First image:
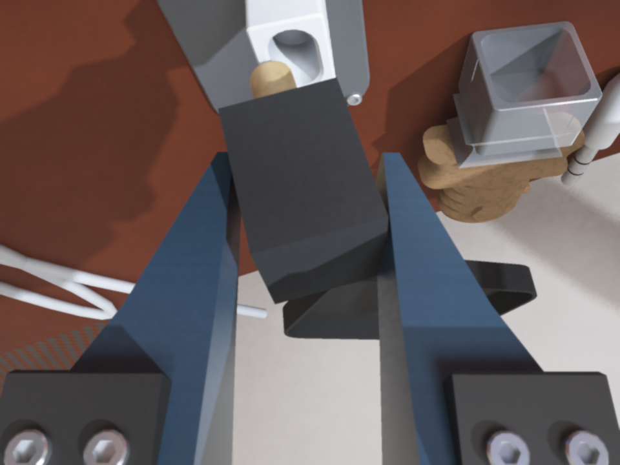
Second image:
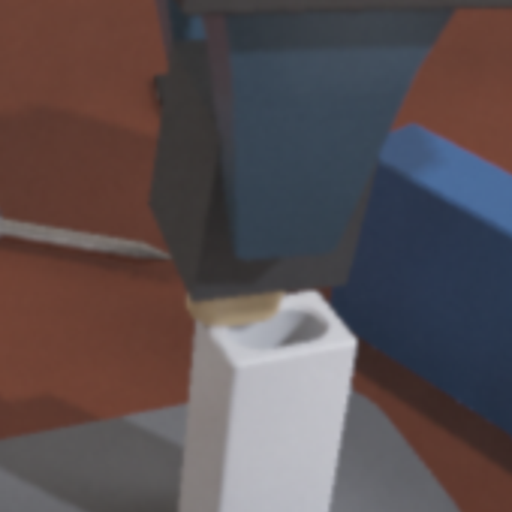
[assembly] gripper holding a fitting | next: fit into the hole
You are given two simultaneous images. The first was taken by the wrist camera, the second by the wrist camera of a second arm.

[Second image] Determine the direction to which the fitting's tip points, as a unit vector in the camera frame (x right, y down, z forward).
[-0.10, 0.72, 0.69]

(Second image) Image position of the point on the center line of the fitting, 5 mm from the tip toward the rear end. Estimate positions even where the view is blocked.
(238, 278)

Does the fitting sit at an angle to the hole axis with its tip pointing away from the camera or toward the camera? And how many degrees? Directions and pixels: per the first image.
Away, 1°

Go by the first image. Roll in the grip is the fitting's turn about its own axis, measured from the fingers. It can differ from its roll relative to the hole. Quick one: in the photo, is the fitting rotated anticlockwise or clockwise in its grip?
It's rotated anticlockwise in its grip.

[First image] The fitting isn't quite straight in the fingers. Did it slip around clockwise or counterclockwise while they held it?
It slipped around counterclockwise, 6 degrees.

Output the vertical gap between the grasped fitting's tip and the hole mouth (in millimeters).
1 mm

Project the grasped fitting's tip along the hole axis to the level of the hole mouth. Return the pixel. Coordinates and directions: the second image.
(232, 310)

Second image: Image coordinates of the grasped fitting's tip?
(233, 305)

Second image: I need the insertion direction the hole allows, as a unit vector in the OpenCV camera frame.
[-0.05, 0.82, 0.57]

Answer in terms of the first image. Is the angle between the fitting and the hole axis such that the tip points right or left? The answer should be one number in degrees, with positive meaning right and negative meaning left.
-9

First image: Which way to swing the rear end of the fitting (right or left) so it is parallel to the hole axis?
Left

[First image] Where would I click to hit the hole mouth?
(294, 62)

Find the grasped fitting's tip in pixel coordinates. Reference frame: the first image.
(273, 86)

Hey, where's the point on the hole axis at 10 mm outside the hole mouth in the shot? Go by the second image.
(283, 264)

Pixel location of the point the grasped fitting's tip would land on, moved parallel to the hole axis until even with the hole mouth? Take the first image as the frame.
(272, 83)

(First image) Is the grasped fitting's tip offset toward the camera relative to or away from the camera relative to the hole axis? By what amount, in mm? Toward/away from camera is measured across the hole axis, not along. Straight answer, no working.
Away, 5 mm

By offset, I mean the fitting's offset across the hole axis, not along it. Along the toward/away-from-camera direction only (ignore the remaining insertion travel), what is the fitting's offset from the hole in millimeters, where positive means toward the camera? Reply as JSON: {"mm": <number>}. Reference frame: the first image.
{"mm": -5}

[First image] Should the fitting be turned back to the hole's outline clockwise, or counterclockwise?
counterclockwise

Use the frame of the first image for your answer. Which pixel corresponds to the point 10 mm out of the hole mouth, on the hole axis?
(299, 105)

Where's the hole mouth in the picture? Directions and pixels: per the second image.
(276, 325)

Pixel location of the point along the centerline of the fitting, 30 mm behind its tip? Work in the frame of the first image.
(312, 222)
